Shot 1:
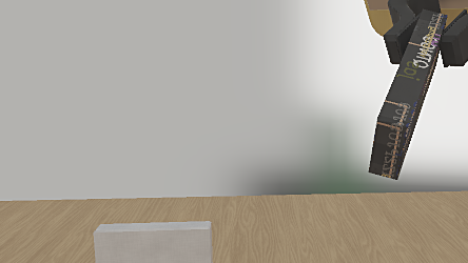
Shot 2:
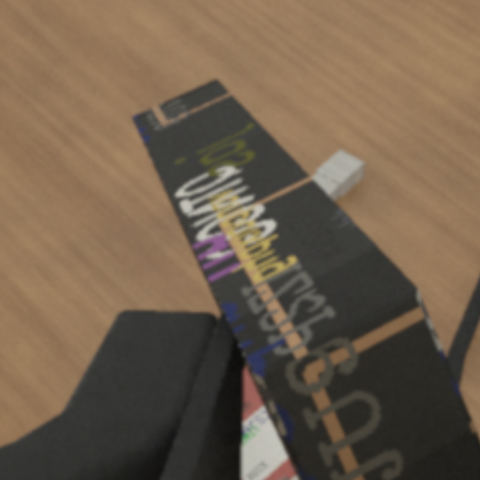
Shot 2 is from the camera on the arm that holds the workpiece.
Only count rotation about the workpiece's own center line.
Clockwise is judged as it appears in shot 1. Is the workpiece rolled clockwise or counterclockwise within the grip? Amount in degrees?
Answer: 25° clockwise

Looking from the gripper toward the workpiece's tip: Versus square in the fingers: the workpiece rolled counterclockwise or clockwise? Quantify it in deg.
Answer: 25° counterclockwise

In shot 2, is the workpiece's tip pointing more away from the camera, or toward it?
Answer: Away
